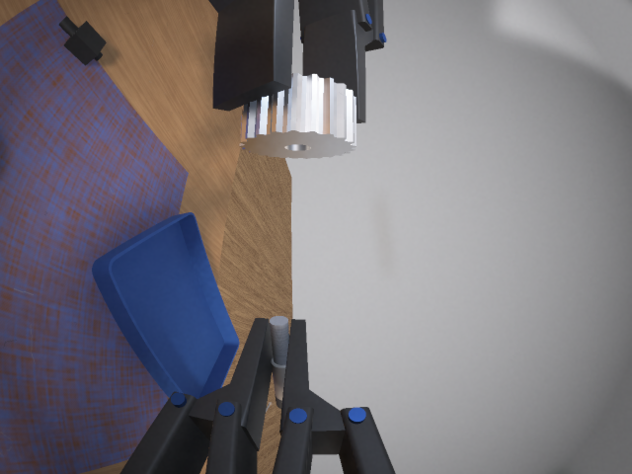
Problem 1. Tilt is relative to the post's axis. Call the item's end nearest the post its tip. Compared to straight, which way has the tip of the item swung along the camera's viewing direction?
Toward the camera

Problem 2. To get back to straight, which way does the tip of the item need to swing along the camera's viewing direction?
Away from the camera

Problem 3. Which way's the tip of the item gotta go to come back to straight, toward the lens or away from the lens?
Away

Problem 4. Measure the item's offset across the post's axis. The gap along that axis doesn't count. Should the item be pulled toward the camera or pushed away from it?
pushed

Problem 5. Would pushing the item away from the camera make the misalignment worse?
No

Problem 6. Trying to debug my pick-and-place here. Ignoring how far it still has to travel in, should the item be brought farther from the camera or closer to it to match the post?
Farther

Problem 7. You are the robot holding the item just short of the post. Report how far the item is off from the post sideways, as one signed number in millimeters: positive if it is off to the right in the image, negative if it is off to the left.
+7 mm

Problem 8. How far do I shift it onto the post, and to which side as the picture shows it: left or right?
7 mm to the left
